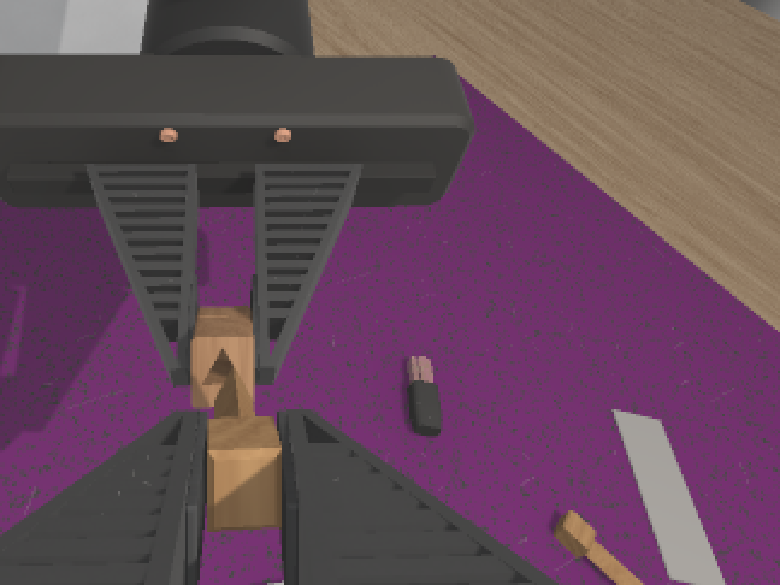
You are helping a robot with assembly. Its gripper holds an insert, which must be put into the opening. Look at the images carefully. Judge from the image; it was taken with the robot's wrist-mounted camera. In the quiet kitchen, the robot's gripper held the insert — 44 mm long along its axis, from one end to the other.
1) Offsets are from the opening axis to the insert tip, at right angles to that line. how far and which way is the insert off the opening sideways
2.5 mm right
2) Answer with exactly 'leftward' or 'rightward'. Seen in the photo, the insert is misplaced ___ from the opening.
rightward
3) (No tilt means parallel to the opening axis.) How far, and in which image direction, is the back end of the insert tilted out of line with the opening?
2° to the right
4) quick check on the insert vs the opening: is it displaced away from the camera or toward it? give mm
toward the camera, 1.6 mm
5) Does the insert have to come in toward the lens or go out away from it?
out
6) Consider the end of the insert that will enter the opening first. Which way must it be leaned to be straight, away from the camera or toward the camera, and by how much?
Toward the camera, 5°
